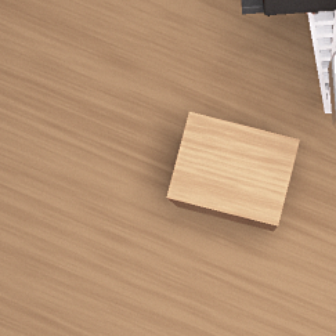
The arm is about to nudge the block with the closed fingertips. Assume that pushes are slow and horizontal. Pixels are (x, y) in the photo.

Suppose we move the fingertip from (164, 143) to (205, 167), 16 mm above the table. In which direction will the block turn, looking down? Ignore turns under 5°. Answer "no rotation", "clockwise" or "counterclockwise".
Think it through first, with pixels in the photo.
In the photo, it goes mostly right.
The center of mass is at (234, 175). Projected to the push's height, it's at (234, 180).
The push's line passes through the center of mass.
Pushing right, through the center of mass, slides it with almost no turn.
Answer: no rotation
